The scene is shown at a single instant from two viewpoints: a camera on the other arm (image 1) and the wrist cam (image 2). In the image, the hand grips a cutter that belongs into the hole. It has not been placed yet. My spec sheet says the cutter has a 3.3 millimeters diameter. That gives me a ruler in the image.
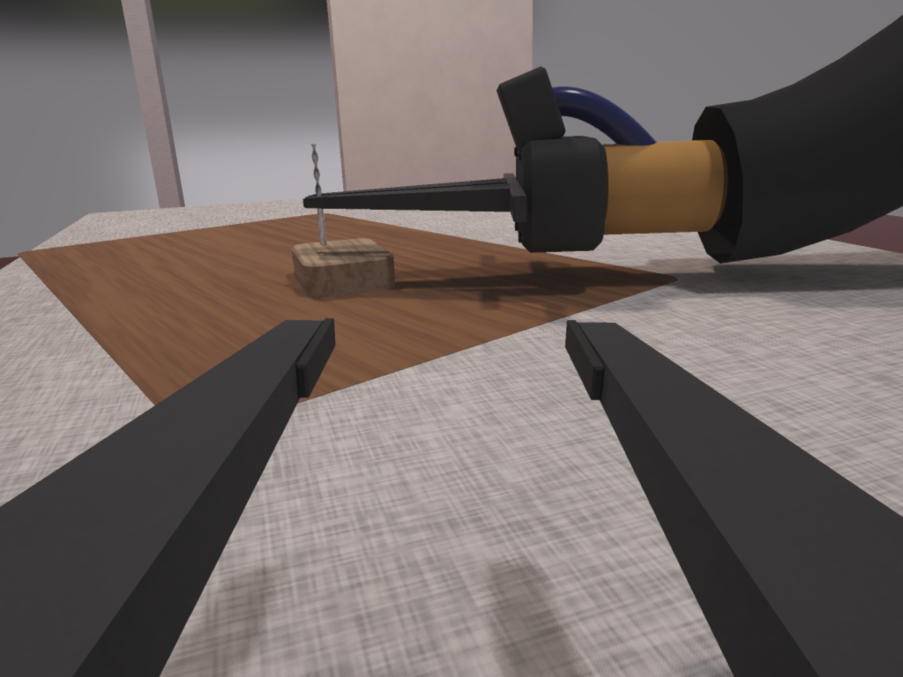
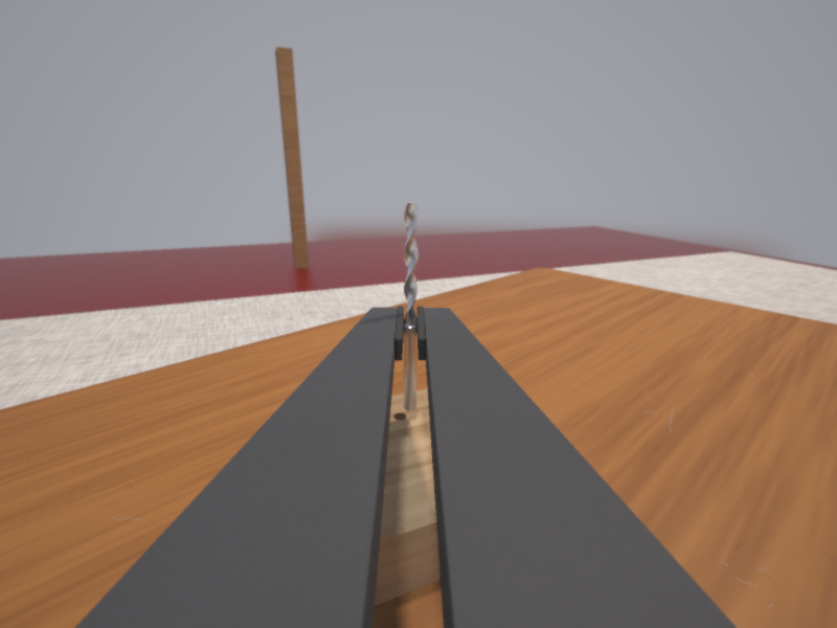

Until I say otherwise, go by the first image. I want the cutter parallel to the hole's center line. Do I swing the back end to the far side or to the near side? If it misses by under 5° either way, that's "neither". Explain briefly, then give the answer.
If it were straight, the cutter would be seen about 80° from end-on
It's seen about 80° from end-on
Its back end leans 80 - 80 = 0°
Answer: neither
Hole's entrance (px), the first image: (320, 252)
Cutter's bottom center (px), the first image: (323, 245)
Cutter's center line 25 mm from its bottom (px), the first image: (319, 197)
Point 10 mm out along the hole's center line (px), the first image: (318, 234)
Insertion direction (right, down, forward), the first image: [0.03, 0.94, 0.33]
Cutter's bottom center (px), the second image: (409, 408)
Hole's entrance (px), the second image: (400, 416)
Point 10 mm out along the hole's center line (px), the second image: (400, 383)
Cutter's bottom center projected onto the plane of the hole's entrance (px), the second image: (409, 420)
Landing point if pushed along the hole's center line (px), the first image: (324, 251)
